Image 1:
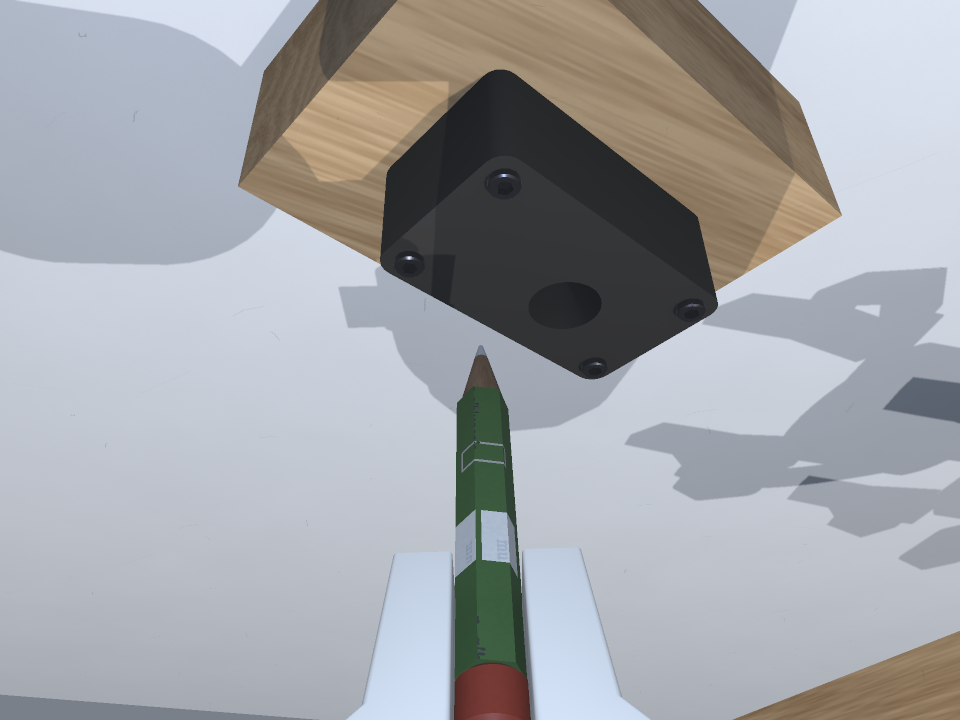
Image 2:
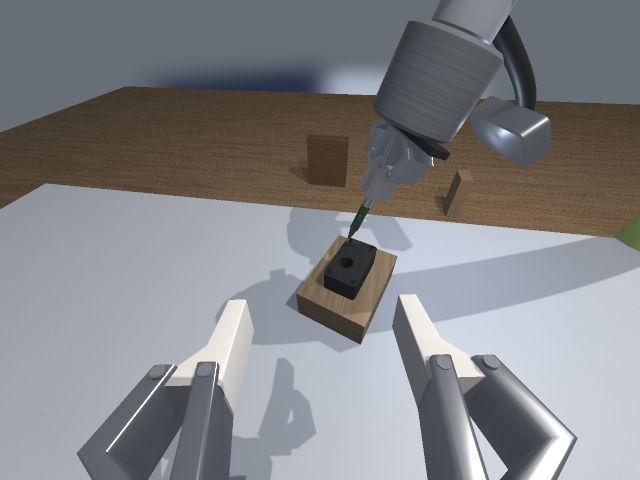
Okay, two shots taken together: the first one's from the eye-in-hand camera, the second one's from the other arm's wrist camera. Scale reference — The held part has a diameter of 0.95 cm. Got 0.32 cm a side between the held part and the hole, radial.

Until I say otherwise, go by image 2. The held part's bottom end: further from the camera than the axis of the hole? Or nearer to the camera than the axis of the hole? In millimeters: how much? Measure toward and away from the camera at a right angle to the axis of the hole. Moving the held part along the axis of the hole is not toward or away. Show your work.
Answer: Image 2: leading end at (346, 241), hole at (346, 262)
Image 1: leading end at (480, 347), hole at (564, 306)
Let g be the gap along the axis, d the offset away from image 2's camera, and s the offset to the right in image 2
s ≈ -1.6 mm
In image 2 it looks 23.9 mm out along the axis: 0.65 g + 0.76 d = 23.9
In image 1 it looks 6.4 mm out along the axis: 0.77 g - 0.3 d - 0.56 s = 6.4
Solving: g = 14.6 mm, d = 19.0 mm
Final answer: 19.0 mm further

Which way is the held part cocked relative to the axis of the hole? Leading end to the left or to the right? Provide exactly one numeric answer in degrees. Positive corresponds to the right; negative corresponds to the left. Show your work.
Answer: Leading end at (346, 241)
50 mm back along its center line: (365, 206)
If it were straight, that would be at (349, 206)
The difference has a component of 16.2 px to the right
At about 1.0 px/mm, that's 16.2 / 1.0 = 16.2 mm
Its back end leans asin(16.2 / 50) = 19° that way, so its leading end points to the left
Final answer: -19

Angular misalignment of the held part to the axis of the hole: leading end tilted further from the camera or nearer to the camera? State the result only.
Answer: nearer
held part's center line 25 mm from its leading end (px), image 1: (483, 423)
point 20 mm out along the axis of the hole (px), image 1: (572, 382)
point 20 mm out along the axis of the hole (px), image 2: (347, 250)
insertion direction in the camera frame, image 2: [0.01, 0.72, 0.70]
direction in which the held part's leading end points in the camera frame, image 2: [-0.33, 0.72, 0.61]
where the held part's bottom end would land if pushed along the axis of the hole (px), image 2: (346, 250)
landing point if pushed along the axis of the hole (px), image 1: (479, 292)
